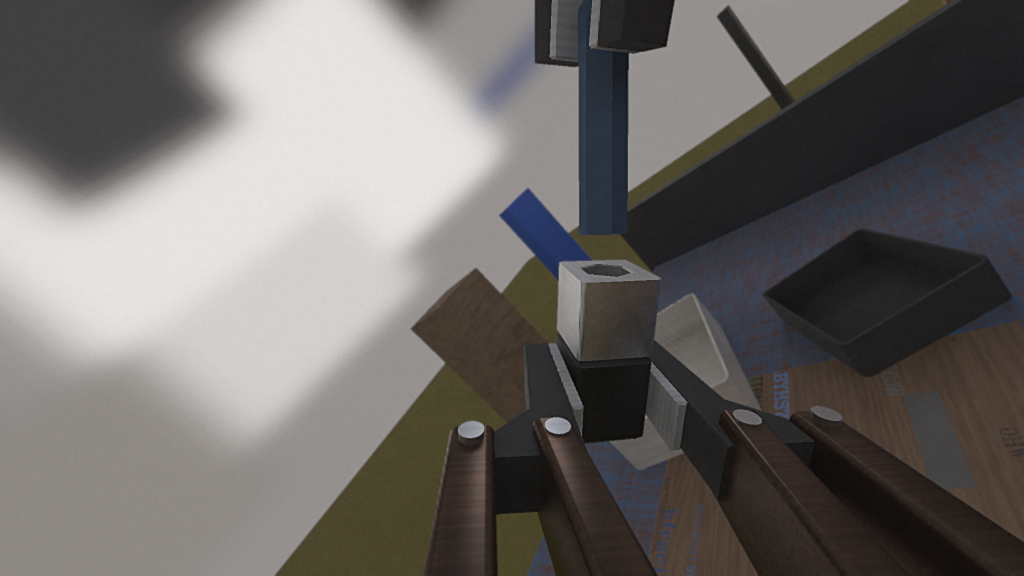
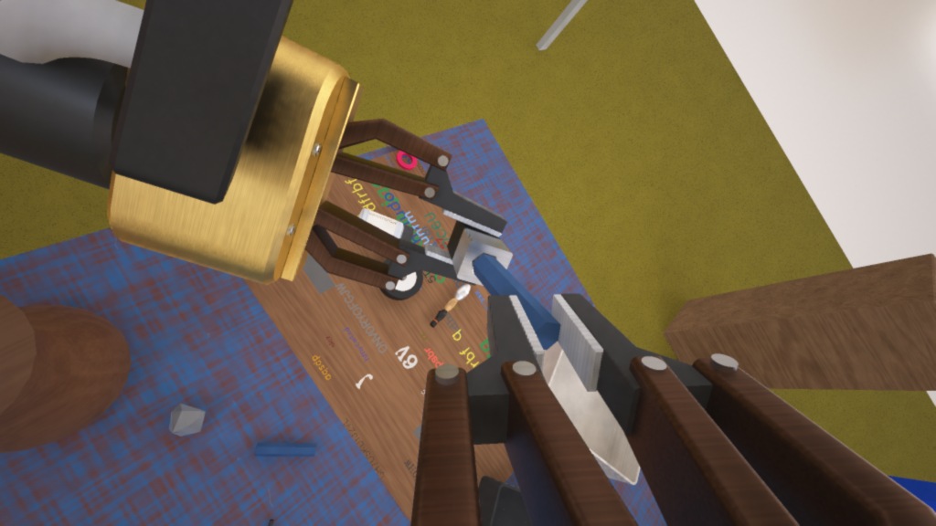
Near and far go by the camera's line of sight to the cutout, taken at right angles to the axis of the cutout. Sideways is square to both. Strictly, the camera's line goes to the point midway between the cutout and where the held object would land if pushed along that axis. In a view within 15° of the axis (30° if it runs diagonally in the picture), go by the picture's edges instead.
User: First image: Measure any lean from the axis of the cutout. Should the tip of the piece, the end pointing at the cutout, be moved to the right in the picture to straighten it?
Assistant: No
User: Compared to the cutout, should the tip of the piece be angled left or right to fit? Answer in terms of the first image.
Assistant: Left.
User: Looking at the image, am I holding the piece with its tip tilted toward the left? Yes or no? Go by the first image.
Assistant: No
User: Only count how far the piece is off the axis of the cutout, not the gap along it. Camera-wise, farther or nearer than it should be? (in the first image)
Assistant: Nearer
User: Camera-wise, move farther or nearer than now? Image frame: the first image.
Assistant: Farther
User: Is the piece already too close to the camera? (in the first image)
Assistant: Yes
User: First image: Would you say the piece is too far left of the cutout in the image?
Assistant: Yes
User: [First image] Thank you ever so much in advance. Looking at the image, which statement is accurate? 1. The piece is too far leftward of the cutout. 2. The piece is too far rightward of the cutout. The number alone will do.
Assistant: 1
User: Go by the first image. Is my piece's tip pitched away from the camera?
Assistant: No.
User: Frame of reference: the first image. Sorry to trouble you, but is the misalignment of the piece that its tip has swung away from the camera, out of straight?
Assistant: No
